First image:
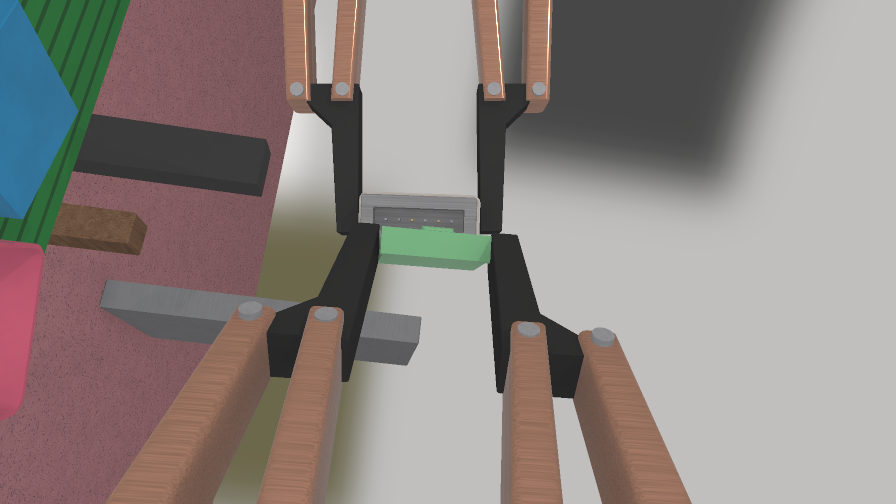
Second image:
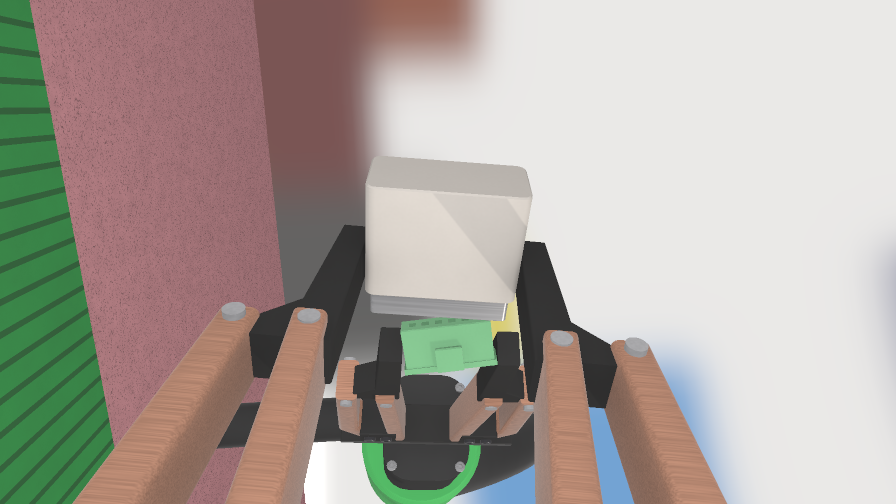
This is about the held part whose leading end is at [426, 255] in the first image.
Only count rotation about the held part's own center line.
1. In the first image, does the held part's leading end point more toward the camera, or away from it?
away

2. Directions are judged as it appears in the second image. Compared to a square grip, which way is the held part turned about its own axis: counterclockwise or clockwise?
clockwise

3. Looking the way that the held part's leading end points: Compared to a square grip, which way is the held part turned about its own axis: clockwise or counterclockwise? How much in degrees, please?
2.0 degrees counterclockwise

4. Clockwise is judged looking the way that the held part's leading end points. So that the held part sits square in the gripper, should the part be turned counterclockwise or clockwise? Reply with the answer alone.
clockwise
